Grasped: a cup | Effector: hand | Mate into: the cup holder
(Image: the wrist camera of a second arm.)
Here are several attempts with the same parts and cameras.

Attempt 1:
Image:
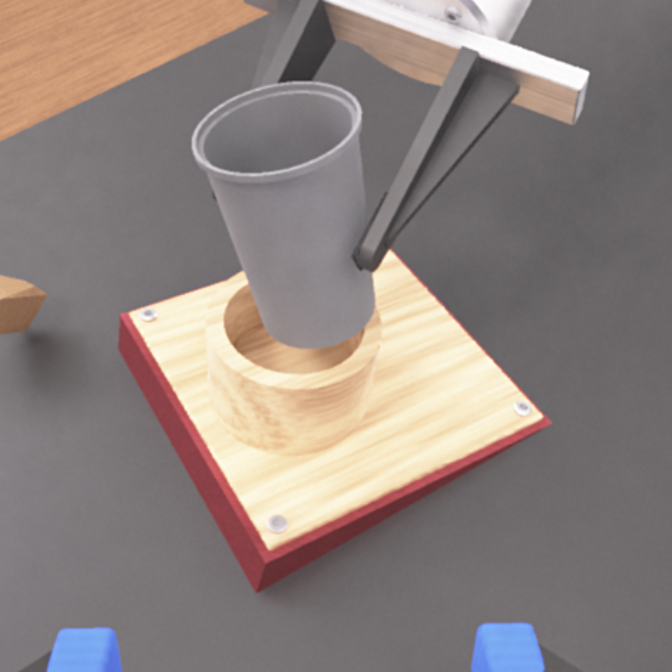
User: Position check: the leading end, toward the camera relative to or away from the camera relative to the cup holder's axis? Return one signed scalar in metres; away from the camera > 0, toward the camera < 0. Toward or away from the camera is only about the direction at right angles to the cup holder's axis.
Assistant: 0.0005
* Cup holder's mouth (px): [294, 320]

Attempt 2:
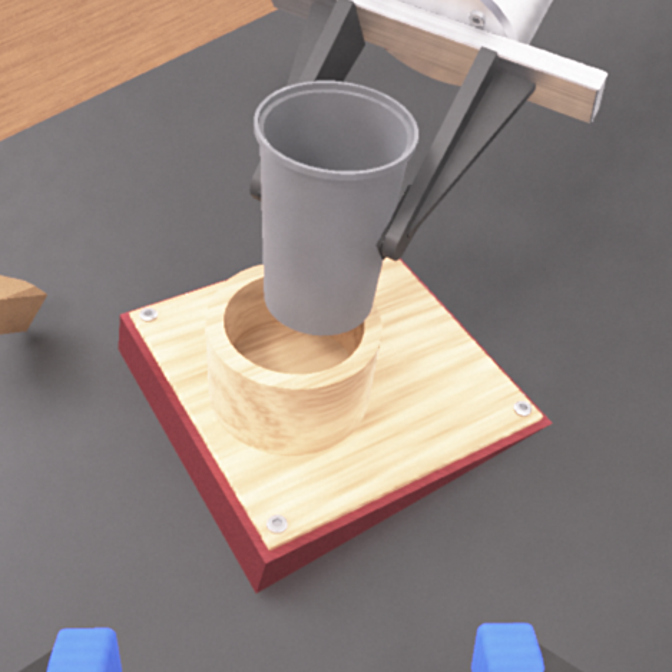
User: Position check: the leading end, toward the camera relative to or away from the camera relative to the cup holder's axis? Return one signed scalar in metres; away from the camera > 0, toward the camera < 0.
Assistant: 0.0125
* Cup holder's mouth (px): [294, 320]

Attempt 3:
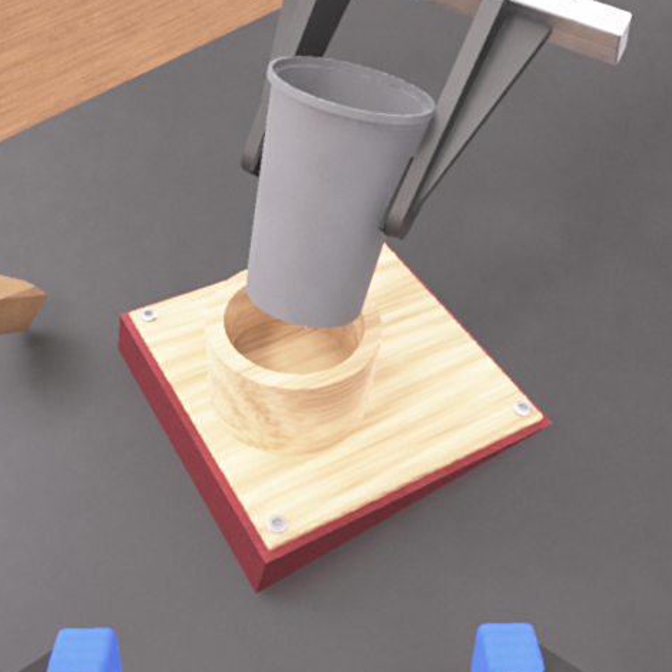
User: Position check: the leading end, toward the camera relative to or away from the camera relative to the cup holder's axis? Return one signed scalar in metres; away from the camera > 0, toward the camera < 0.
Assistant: -0.0027
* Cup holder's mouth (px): [294, 320]

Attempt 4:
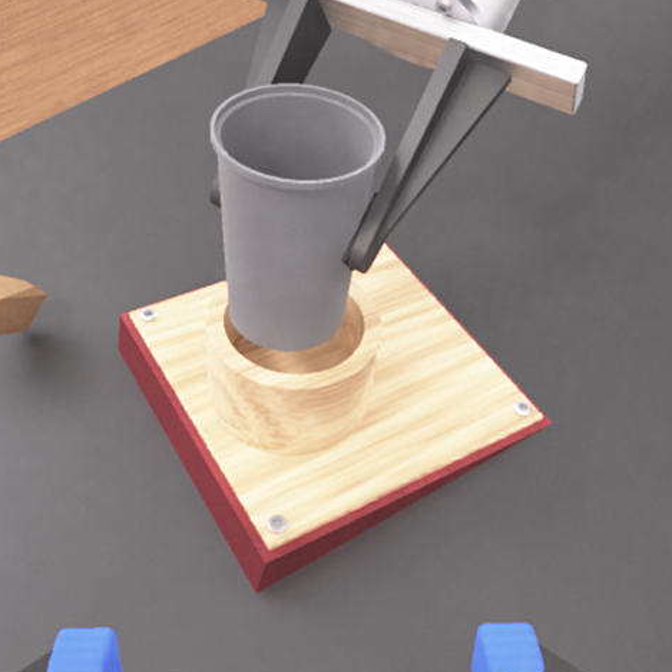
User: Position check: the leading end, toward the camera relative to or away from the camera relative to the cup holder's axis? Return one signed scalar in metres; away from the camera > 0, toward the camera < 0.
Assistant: -0.0002
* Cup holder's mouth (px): [294, 320]

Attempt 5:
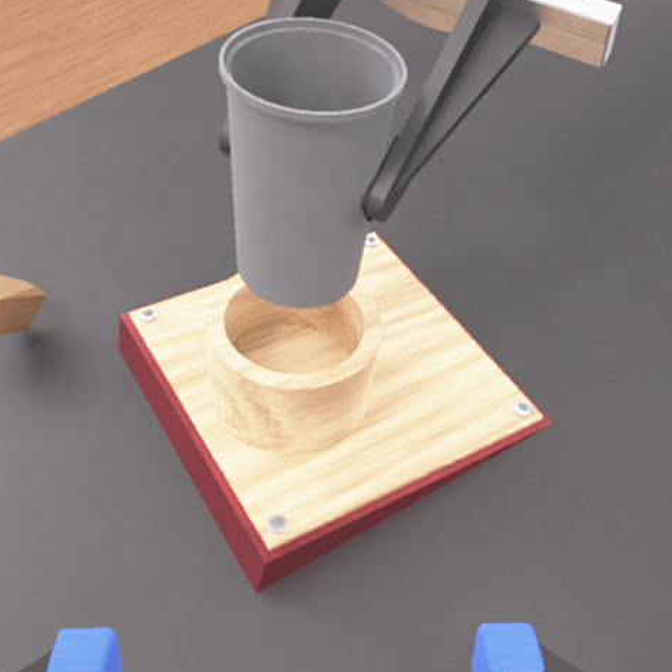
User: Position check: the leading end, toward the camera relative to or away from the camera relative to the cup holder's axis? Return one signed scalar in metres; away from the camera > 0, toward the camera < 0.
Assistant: 0.0000
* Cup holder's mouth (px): [294, 320]

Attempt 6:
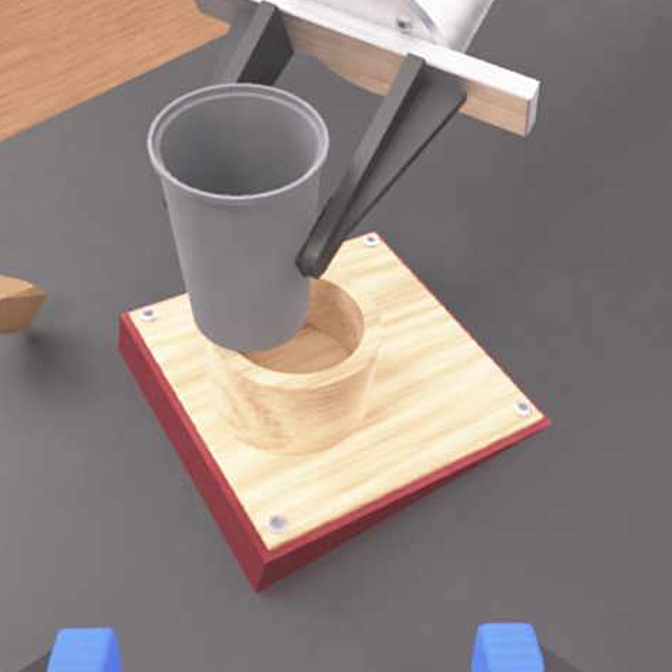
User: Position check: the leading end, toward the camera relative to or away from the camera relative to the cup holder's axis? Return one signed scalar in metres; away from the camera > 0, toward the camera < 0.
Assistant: -0.0008
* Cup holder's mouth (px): [294, 320]

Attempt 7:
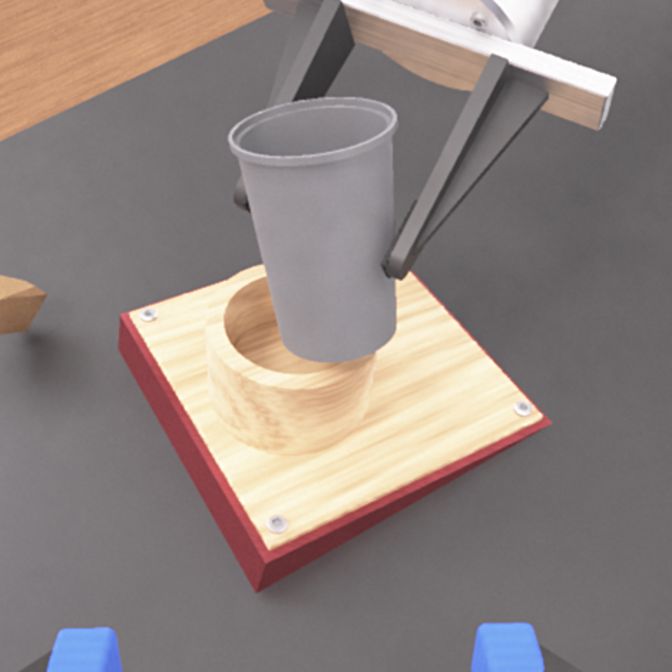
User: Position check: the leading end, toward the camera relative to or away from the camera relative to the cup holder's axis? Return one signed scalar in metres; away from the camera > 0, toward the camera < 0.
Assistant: -0.0068
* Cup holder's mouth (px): [294, 320]
